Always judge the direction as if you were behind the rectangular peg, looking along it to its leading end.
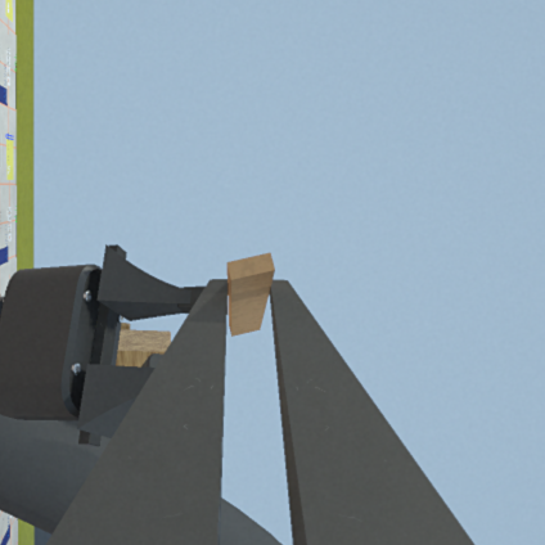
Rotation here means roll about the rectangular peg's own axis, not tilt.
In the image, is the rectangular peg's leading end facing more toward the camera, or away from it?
away

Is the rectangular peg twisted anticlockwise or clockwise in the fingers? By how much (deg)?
14° anticlockwise
